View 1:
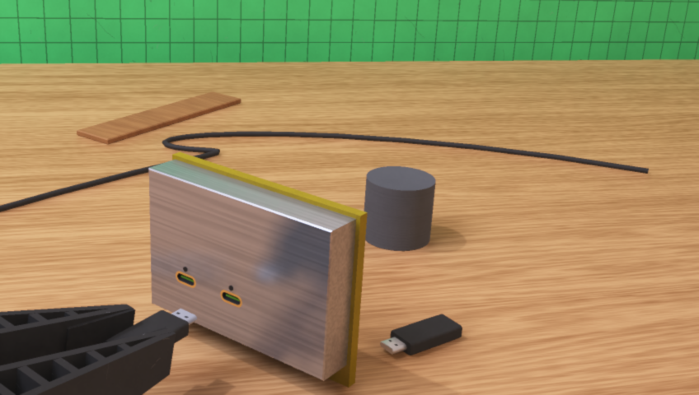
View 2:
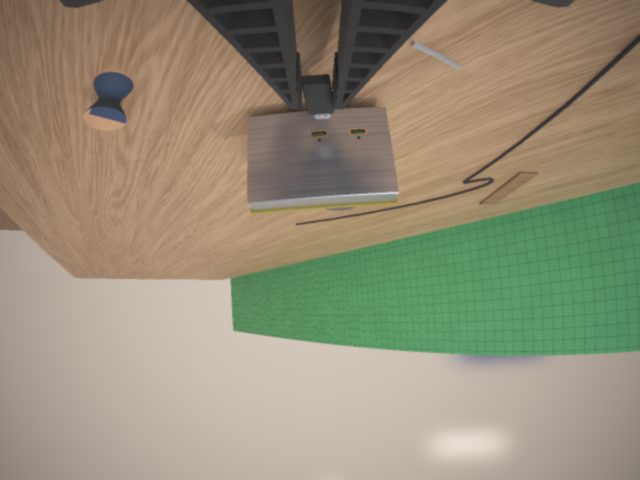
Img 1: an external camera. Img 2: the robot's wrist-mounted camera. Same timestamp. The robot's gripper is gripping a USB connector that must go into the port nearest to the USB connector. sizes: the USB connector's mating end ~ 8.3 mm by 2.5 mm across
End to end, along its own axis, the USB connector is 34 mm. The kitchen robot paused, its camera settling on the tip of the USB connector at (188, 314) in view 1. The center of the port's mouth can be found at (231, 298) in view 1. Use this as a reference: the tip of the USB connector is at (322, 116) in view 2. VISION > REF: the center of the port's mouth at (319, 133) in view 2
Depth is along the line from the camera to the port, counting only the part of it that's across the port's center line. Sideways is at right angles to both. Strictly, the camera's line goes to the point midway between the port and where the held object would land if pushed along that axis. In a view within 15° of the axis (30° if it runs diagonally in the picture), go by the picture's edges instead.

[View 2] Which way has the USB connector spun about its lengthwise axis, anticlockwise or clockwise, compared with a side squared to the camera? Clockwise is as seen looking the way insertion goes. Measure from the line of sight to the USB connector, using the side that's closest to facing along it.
clockwise

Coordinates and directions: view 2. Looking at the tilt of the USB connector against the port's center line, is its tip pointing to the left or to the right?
right

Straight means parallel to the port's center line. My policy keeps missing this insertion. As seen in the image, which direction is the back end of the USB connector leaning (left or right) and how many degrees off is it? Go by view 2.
Left, 4 degrees

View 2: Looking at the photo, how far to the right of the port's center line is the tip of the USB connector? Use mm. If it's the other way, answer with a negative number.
2.8

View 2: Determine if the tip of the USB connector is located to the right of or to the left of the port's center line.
right

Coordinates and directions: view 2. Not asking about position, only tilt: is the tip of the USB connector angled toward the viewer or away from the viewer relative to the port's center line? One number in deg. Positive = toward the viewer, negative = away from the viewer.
0

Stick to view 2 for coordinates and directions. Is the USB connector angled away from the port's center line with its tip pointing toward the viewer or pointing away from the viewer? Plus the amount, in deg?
0 degrees

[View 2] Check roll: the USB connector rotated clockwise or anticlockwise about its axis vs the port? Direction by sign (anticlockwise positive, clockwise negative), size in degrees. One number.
-3

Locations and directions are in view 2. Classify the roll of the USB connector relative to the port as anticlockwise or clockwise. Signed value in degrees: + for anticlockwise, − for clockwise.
-3
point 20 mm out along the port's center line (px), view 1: (192, 318)
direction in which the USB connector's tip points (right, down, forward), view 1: [0.52, -0.28, 0.81]
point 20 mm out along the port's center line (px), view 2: (317, 116)
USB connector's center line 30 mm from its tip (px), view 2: (316, 84)
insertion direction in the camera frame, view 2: [0.05, 0.13, 0.99]
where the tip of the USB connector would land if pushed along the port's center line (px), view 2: (323, 133)
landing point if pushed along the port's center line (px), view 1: (225, 295)
